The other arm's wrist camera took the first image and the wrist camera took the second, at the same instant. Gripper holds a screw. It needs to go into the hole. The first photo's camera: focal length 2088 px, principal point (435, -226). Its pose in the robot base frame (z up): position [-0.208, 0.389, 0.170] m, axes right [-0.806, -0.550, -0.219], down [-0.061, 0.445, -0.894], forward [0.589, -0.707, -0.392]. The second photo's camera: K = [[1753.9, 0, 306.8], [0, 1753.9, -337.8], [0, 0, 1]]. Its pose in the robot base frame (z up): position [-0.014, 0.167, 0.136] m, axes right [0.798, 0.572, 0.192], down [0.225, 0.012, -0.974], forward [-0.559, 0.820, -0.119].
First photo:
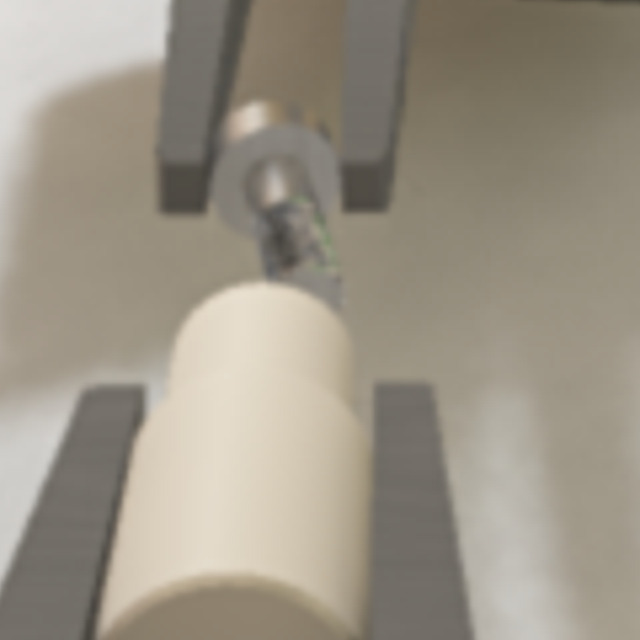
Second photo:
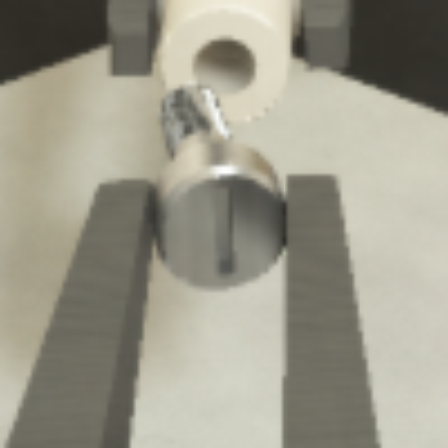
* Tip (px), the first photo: (308, 298)
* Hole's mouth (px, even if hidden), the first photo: (264, 362)
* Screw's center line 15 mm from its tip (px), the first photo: (281, 201)
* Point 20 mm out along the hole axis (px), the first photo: (277, 233)
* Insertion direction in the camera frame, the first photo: [0.02, 0.26, -0.96]
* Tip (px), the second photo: (189, 110)
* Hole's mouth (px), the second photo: (224, 67)
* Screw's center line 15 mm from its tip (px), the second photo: (210, 185)
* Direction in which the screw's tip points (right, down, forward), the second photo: [-0.19, -0.19, 0.96]
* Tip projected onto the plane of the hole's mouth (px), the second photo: (194, 65)
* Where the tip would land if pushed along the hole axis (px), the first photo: (304, 358)
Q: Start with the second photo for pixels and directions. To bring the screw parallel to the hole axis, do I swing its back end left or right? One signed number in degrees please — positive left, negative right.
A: 10
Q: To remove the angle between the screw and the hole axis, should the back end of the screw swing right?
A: No
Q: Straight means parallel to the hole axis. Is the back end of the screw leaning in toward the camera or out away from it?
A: toward
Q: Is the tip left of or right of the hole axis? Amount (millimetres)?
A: 3.0 mm left
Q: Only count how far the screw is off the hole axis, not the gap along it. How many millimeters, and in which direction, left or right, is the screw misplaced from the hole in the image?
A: 3.0 mm, left
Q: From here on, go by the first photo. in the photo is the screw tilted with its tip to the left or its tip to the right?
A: right
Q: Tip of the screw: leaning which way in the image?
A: Right
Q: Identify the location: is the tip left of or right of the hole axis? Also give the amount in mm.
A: 3.0 mm right
